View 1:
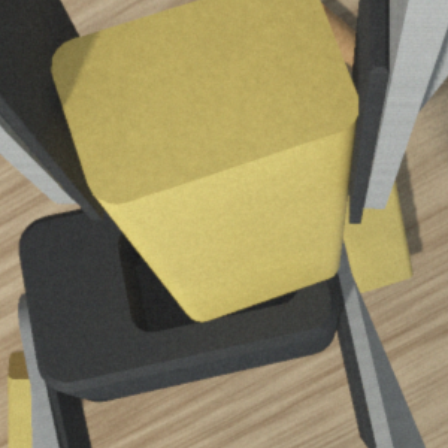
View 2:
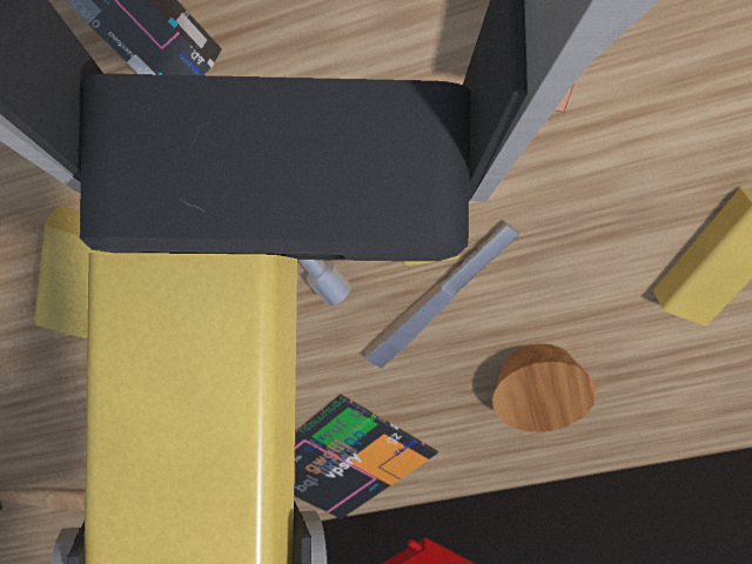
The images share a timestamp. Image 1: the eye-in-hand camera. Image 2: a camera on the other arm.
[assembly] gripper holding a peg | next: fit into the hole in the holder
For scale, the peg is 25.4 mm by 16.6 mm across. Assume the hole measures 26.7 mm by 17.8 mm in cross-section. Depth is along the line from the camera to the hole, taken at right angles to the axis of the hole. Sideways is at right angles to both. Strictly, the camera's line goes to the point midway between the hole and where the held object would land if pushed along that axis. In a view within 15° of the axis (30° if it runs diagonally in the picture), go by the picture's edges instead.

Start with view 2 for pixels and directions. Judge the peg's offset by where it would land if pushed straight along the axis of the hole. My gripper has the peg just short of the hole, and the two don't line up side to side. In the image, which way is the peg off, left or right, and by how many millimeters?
Left, 6.8 mm

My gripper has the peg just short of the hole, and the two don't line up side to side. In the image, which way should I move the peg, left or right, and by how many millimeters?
Right, 6.8 mm

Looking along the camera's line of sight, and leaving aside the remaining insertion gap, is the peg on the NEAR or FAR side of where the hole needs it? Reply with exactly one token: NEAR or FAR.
FAR

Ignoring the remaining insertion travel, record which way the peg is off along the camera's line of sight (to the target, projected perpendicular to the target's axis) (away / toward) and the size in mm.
Away, 1.9 mm

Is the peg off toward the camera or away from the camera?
away from the camera
